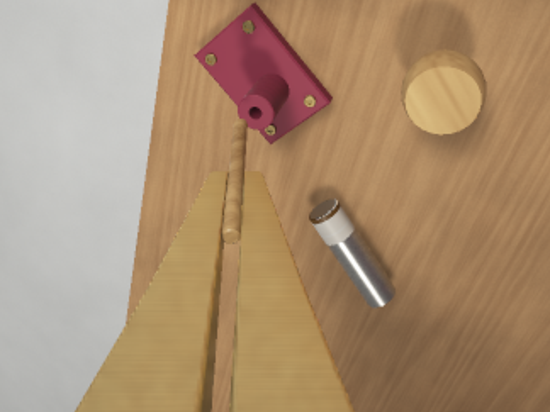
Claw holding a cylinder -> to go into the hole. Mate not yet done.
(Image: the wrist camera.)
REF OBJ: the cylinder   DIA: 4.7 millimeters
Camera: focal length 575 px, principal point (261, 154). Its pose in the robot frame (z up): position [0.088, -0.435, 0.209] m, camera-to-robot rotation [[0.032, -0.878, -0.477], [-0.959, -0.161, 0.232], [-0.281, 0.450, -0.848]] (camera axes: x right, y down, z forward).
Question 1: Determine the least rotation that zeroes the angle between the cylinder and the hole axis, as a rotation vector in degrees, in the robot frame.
[-16, 1, 0]
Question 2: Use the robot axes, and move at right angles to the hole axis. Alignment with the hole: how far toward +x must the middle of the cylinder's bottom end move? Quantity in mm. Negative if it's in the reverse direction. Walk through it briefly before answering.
Move to the right ≈ 1.5 mm, along [0.03, -1.00, 0.00]
Move toward the bottom of the picture ≈ 1.0 mm, along [-1.00, -0.03, 0.00]
x: 1.5 × 0.03 + 1.0 × -1.0 = -1.0 mm
Answer: -1.0
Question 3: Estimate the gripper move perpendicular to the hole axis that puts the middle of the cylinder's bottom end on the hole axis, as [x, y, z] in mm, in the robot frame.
[-0.9, -1.5, 0.0]
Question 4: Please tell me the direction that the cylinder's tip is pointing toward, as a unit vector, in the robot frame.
[0.01, 0.27, -0.96]
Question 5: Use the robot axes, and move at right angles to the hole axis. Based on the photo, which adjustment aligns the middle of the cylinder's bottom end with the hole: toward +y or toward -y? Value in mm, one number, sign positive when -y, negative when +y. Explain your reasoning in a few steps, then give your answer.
Move to the right ≈ 1.5 mm, along [0.03, -1.00, 0.00]
Move toward the bottom of the picture ≈ 1.0 mm, along [-1.00, -0.03, 0.00]
y: 1.5 × -1.0 + 1.0 × -0.03 = -1.5 mm
Answer: 1.5
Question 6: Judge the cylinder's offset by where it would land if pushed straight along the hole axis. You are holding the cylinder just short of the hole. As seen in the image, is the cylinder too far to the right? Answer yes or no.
No
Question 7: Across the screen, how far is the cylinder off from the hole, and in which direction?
1.5 mm to the left
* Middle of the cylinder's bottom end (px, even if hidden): (240, 124)
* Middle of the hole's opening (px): (255, 113)
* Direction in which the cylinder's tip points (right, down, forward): [0.01, -0.49, 0.87]
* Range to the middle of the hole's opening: 20.5 cm
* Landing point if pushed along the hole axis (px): (251, 110)
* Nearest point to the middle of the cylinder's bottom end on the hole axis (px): (244, 127)
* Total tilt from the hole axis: 16°
